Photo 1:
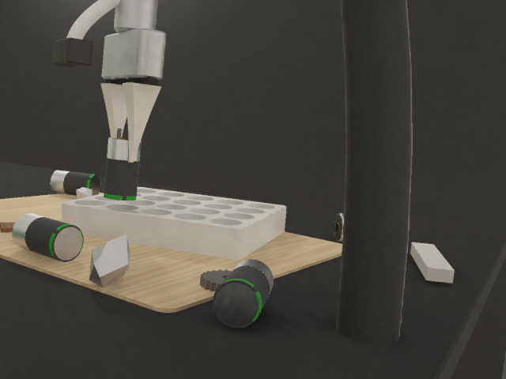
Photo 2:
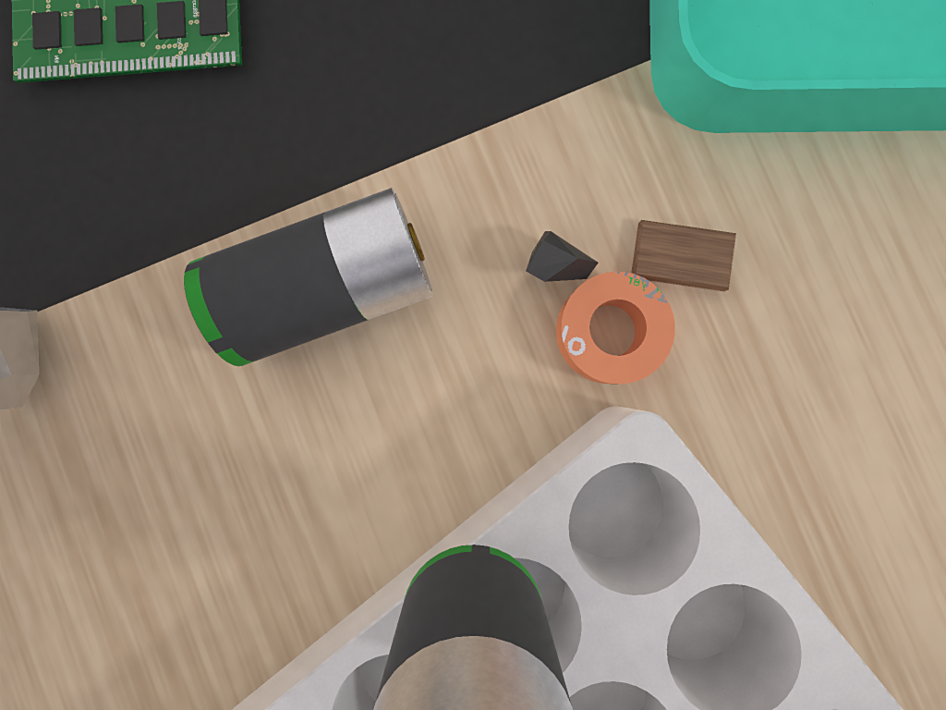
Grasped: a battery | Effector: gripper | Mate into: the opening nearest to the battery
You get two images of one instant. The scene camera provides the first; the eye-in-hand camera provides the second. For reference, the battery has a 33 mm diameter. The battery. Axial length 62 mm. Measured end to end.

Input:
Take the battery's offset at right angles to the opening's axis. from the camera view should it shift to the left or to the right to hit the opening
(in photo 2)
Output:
to the right

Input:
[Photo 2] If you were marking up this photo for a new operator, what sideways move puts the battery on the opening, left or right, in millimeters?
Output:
Right, 10.3 mm

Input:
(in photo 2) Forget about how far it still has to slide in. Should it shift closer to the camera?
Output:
No

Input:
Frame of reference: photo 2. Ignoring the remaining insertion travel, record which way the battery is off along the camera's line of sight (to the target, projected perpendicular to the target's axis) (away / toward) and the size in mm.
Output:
Toward, 7.6 mm

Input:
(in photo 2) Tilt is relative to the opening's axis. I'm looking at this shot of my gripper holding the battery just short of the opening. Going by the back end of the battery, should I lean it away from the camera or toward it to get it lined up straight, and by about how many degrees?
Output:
Toward the camera, 3°

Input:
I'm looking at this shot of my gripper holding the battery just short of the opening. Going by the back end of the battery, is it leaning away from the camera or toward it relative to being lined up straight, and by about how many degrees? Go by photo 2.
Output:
Away from the camera, 3°
